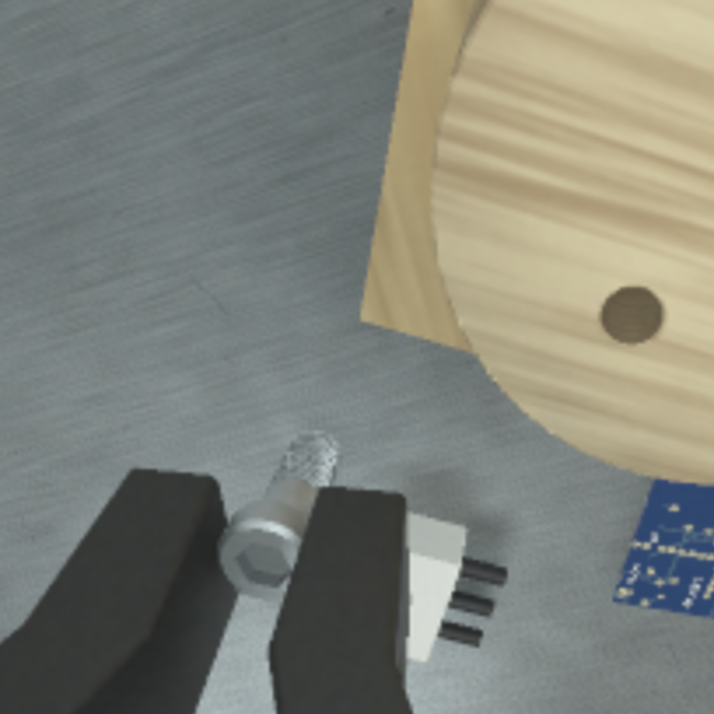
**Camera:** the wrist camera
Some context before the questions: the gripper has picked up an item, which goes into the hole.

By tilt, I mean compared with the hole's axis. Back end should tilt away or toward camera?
away
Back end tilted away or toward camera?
toward
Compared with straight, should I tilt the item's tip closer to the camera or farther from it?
Closer to the camera.
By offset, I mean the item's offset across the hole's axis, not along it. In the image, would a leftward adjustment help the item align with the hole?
No
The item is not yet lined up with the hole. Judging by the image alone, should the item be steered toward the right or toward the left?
Toward the right
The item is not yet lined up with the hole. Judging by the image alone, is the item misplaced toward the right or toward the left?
Toward the left
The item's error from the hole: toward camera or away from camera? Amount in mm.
Away from camera, 24.4 mm.
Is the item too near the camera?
No
